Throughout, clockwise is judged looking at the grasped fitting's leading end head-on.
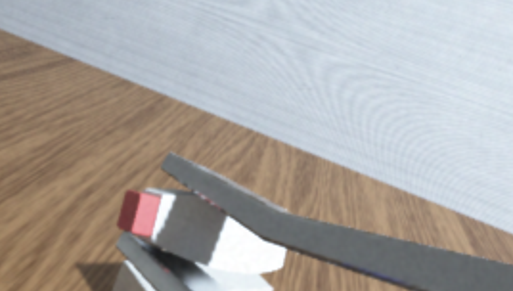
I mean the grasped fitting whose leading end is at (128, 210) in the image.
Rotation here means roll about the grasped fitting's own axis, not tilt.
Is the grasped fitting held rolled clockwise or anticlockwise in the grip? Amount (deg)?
anticlockwise, 17°
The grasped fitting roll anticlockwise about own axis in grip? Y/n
yes
